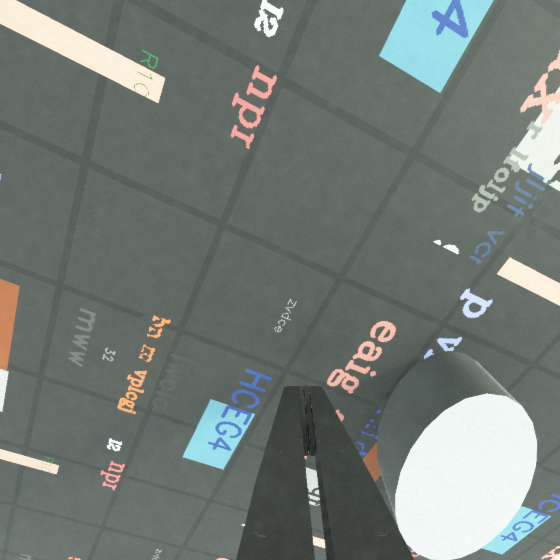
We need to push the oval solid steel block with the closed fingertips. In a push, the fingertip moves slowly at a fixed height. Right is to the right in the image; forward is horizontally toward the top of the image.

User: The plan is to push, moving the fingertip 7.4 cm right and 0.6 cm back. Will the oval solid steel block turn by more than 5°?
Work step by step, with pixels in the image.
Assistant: The push goes from (302, 390) to (479, 401).
In the image, it goes mostly right.
The center of mass is at (446, 461). Projected to the push's height, it's at (443, 456).
The push's line passes above the center of mass.
Pushing right, above the center of mass, turns it clockwise.
Answer: Yes
